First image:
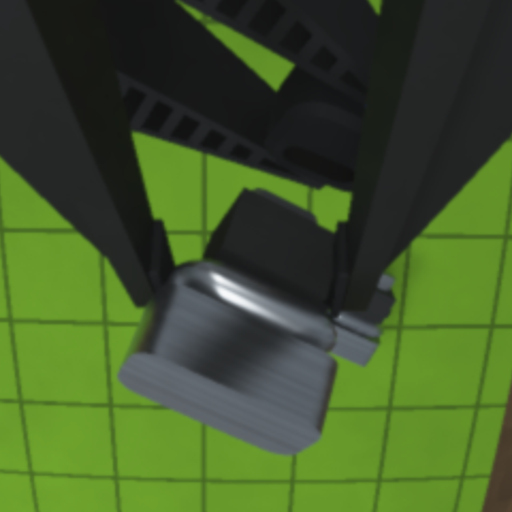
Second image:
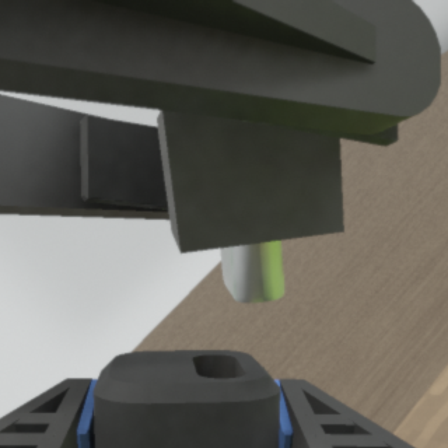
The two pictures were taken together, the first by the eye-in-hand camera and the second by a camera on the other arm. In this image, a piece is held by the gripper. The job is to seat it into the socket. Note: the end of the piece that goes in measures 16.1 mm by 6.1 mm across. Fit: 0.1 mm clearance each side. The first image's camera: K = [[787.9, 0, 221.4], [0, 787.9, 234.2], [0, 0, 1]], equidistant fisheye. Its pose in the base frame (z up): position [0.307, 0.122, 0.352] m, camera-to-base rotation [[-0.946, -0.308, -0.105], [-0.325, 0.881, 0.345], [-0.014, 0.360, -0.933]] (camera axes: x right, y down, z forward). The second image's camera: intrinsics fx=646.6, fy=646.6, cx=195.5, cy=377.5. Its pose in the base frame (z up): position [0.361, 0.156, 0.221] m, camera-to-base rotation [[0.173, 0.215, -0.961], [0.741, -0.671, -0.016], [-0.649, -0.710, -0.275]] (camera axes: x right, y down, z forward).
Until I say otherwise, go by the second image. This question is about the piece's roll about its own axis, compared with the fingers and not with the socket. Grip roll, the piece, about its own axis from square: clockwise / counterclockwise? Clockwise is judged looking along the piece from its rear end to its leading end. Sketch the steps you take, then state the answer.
Across its leading end, its midline runs from (230,292) to (275,286)
Square in the fingers, that would run from (233,293) to (271,284)
So it's rolled about 25° clockwise
So: Clockwise

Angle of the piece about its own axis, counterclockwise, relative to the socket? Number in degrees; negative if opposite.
1

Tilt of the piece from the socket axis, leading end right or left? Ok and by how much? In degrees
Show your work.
Leading end at (252,289)
10 mm back along its center line: (245,208)
If it were straight, that would be at (253,207)
The difference has a component of 8.9 px left
At about 8.2 px/mm, that's 8.9 / 8.2 = 1.1 mm
Its rear end leans asin(1.1 / 10) = 6° that way, so its leading end points right
So: Right, 6°

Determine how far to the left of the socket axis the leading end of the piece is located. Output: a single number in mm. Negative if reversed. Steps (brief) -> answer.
Leading end at (252,289), socket at (217,365)
Gap along the axis ≈ 10.7 mm
Pushed straight in, it lands at (251,371)
Its miss has a component of 33.9 px right
Scale that way ≈ 7.51 px/mm
Offset = 33.9 / 7.51 = 4.5 mm
So: -4.5

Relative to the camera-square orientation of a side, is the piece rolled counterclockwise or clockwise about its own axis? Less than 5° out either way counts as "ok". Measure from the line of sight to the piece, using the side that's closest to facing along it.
Counterclockwise

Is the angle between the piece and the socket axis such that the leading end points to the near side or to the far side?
Far side

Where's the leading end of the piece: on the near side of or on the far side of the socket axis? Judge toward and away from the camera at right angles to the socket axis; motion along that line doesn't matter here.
Near side
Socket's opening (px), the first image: (319,165)
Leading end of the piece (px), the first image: (283,208)
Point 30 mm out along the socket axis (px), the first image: (293,294)
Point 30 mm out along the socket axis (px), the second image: (218,132)
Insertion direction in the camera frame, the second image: [0.00, 0.98, 0.22]
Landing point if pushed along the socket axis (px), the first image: (292,166)

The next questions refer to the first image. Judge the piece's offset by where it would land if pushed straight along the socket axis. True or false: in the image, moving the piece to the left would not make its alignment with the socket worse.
False

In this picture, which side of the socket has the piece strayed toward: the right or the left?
It has strayed toward the left.
